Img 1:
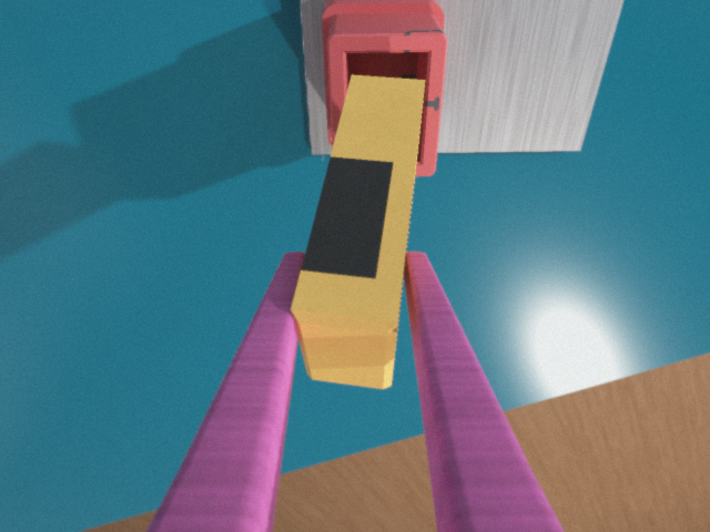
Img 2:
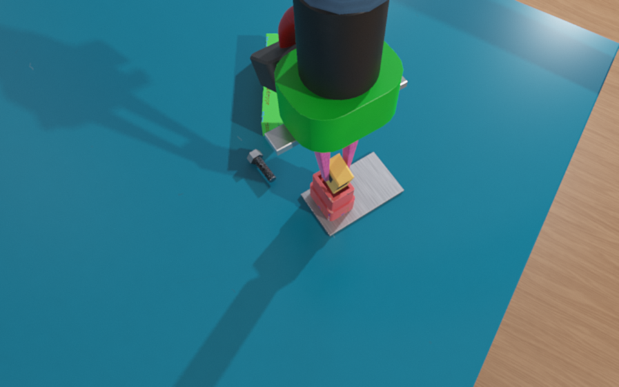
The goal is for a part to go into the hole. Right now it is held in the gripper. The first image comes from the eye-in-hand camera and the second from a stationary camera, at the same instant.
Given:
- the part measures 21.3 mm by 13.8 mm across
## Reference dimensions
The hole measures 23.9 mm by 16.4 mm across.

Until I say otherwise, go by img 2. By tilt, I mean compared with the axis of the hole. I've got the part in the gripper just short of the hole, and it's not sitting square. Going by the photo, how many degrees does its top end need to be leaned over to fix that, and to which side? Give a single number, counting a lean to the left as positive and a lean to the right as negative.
4°
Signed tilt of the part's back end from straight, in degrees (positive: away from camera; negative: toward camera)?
-19°
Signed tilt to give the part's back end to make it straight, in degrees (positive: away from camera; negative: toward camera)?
+19°
